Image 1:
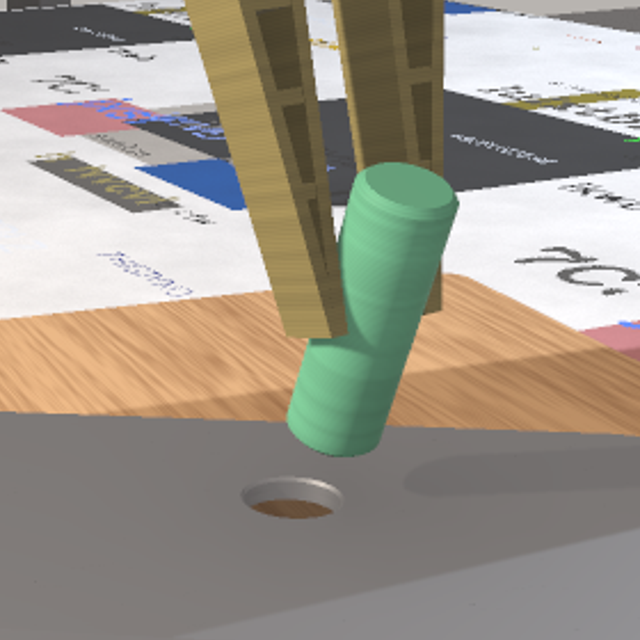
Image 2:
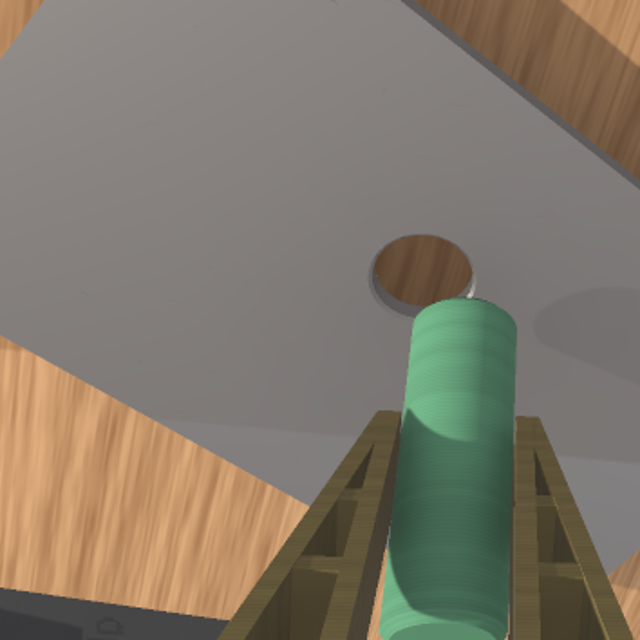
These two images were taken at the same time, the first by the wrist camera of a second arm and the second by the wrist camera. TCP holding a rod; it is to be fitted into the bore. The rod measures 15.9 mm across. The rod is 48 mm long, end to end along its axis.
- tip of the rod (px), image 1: [331, 432]
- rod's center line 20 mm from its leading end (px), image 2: [457, 440]
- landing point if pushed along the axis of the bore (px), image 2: [467, 284]
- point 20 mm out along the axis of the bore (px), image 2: [413, 357]
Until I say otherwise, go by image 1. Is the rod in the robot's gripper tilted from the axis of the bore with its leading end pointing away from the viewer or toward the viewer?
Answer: away
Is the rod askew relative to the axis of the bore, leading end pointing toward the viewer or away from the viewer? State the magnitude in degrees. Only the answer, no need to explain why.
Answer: 15.4° away
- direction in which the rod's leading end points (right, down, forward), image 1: [-0.12, 0.78, 0.61]
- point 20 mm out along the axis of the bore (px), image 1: [297, 385]
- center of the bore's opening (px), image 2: [422, 279]
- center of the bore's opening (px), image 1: [292, 497]
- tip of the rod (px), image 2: [465, 322]
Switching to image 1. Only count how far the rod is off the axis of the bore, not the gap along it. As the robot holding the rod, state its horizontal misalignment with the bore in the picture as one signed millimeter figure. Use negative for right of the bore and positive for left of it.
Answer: -6.0 mm
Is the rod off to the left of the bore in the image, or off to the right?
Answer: It's off to the right.
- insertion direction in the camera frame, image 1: [0.02, 0.93, 0.36]
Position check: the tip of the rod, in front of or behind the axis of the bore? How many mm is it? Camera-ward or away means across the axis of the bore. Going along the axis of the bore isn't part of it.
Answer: 4.2 mm behind
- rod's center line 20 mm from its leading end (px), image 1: [361, 335]
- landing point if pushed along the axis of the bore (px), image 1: [328, 489]
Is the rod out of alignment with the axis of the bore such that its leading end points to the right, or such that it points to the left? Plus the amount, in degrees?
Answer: 11.1° left
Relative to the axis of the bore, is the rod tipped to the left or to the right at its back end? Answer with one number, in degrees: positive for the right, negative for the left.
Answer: 11.1
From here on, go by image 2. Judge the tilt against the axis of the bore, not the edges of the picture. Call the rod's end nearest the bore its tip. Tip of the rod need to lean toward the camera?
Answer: No
